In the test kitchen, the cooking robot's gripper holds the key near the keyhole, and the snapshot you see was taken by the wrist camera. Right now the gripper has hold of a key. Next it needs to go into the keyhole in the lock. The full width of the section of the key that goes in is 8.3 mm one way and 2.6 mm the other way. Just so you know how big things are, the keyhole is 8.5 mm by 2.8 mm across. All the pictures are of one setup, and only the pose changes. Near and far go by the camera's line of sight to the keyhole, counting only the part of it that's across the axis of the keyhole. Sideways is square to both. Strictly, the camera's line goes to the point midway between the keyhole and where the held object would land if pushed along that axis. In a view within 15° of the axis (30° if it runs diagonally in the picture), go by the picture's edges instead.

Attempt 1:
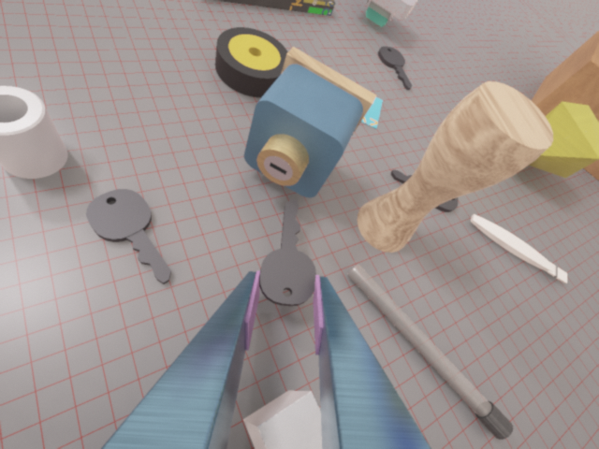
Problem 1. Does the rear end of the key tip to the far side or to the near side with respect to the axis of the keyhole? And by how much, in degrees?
far side, 0.2°

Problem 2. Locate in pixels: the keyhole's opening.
(278, 168)

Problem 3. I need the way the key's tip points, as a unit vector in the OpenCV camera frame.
[0.05, -0.88, 0.46]

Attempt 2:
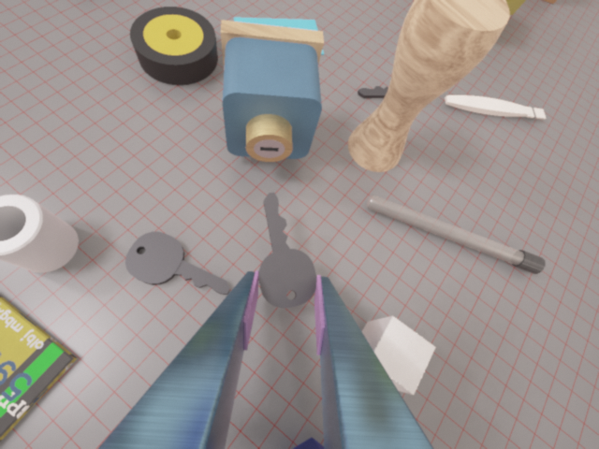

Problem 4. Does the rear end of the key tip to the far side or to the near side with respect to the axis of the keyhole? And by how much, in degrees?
far side, 9.3°

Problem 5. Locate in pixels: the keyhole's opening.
(269, 149)

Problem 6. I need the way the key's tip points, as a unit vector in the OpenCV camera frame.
[-0.20, -0.96, 0.19]

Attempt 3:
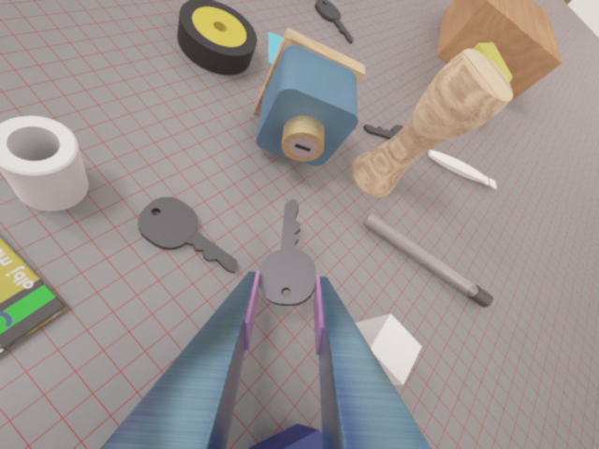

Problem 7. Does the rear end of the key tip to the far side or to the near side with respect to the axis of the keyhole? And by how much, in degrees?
far side, 0.3°

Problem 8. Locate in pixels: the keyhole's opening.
(302, 147)

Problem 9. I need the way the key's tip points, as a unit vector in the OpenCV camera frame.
[0.06, -0.89, 0.46]

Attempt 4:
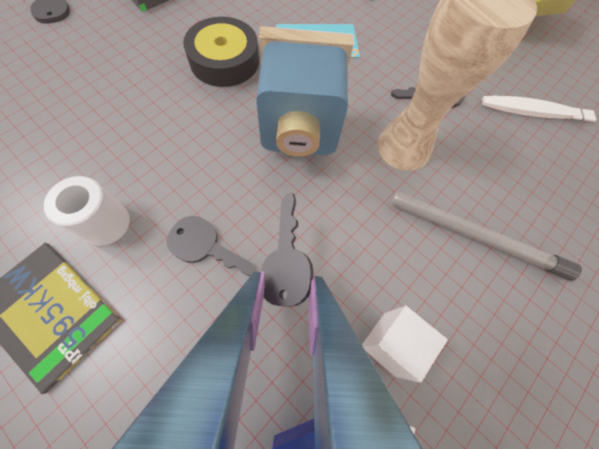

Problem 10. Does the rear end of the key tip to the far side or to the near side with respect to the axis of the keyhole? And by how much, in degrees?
far side, 6.1°

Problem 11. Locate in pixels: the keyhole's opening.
(297, 143)

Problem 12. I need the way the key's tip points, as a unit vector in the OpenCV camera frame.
[0.05, -0.96, 0.28]

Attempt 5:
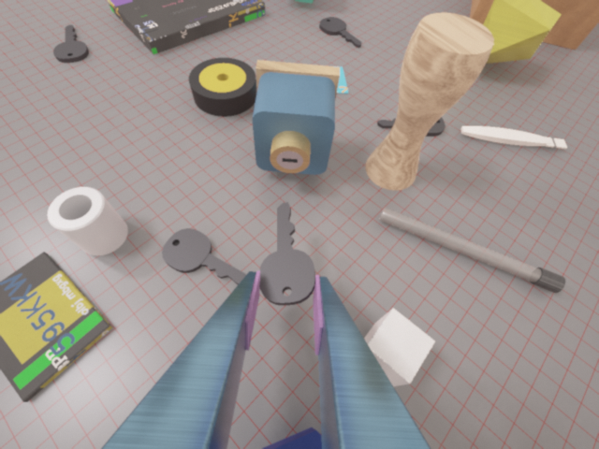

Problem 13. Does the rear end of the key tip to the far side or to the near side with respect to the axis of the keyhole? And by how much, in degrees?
near side, 1.8°

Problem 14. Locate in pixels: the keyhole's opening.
(289, 160)

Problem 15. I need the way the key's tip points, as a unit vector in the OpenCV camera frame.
[-0.04, -0.85, 0.52]

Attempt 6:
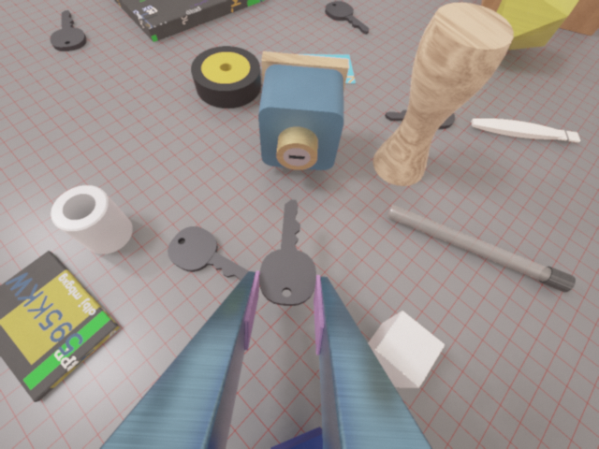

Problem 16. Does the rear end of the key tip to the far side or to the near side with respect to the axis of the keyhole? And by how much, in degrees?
0.0°

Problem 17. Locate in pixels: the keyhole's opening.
(296, 157)

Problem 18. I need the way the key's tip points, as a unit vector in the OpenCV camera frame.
[0.05, -0.88, 0.46]

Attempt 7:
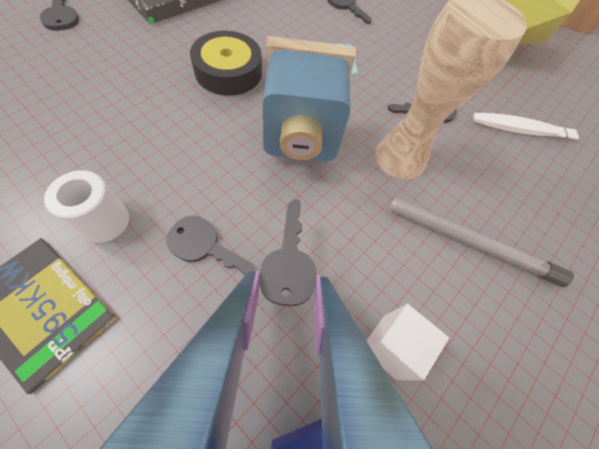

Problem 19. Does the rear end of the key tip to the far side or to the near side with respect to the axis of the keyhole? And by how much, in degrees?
near side, 0.2°

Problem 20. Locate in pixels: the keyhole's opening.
(300, 146)

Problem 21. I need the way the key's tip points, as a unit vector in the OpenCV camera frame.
[0.10, -0.89, 0.45]

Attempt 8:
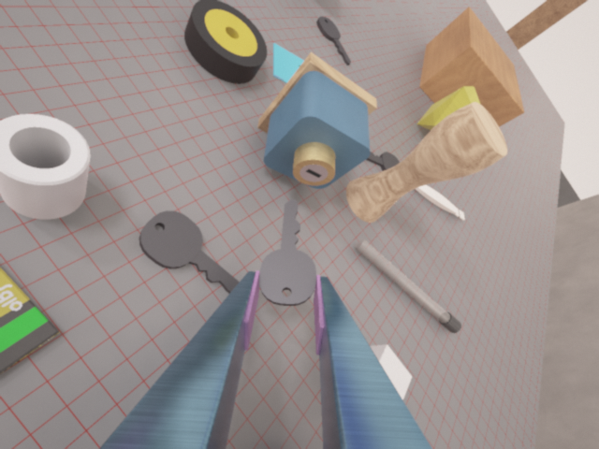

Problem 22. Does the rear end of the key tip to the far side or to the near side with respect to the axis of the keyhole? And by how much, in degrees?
far side, 0.4°

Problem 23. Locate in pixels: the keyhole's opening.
(313, 173)

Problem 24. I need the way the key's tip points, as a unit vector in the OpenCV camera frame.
[0.05, -0.88, 0.46]
